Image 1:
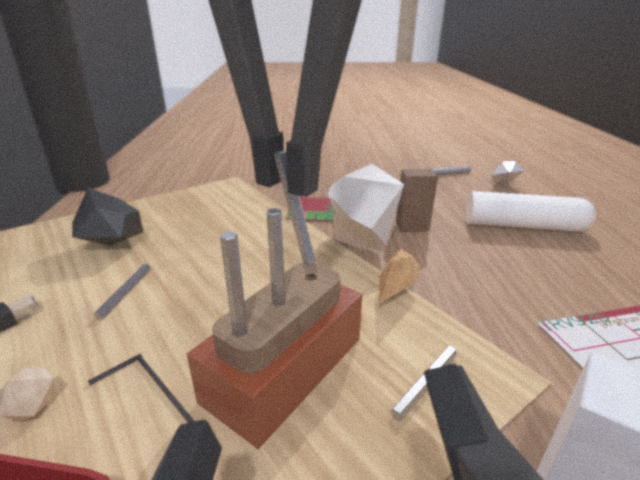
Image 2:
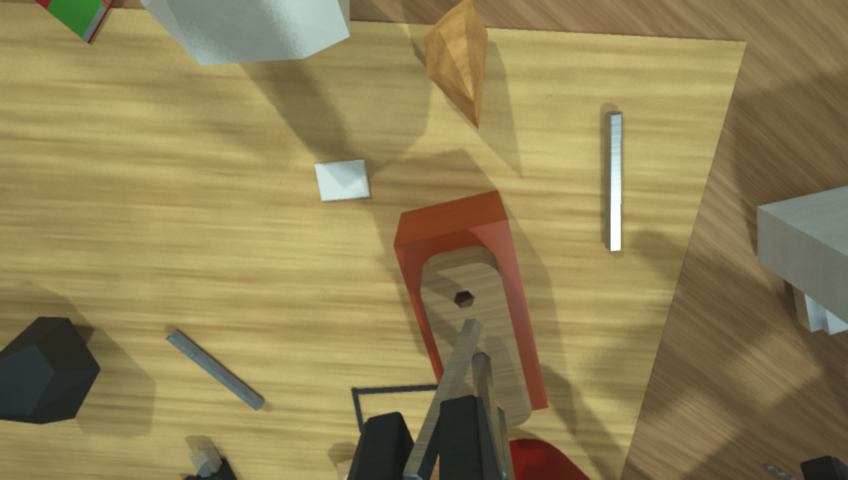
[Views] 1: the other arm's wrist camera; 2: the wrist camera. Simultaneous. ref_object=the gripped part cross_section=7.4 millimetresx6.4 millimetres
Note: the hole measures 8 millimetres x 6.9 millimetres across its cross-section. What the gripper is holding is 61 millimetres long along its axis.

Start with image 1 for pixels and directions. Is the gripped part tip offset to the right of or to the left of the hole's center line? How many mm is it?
left, 0.7 mm
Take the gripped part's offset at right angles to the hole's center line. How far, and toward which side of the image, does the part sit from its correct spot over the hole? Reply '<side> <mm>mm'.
left 0.7mm
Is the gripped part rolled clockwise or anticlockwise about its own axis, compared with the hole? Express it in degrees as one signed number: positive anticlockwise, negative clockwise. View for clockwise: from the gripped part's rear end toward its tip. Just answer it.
3
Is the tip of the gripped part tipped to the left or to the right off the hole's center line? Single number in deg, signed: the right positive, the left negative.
13
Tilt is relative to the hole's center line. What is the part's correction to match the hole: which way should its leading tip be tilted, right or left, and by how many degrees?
Left, 13 degrees
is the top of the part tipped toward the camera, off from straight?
no
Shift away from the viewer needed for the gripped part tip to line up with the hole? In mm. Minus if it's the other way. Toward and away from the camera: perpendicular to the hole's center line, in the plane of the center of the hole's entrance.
4.0
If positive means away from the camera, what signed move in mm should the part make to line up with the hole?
+4.0 mm
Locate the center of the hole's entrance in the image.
(311, 277)
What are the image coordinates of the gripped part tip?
(309, 262)
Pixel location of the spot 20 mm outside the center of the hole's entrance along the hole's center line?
(311, 246)
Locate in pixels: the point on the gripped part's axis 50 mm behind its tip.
(286, 173)
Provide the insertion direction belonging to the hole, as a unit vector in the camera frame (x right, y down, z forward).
[-0.01, 0.87, 0.50]
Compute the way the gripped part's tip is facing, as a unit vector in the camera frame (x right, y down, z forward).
[0.23, 0.92, 0.33]
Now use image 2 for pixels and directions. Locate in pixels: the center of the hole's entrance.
(464, 299)
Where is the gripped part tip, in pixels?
(473, 325)
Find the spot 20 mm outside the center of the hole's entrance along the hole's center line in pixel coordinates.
(466, 331)
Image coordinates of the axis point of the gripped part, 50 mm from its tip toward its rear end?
(428, 445)
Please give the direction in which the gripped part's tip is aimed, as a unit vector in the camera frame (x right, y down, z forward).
[0.31, -0.44, 0.85]
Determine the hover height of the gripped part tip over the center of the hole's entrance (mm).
12.2 mm
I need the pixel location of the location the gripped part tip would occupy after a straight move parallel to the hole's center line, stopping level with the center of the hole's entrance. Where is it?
(471, 306)
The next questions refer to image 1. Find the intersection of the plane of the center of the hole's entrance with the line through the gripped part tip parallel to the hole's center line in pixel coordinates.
(310, 281)
